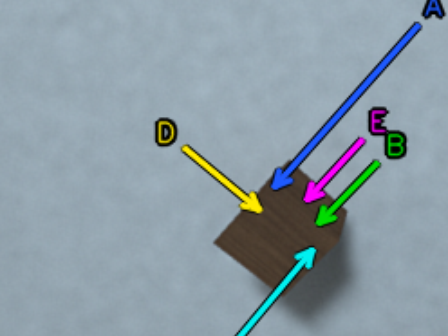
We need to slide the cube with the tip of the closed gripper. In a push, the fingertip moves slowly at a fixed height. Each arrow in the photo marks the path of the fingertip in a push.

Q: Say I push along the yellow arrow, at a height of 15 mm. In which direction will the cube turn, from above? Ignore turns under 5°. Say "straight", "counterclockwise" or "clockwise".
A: straight
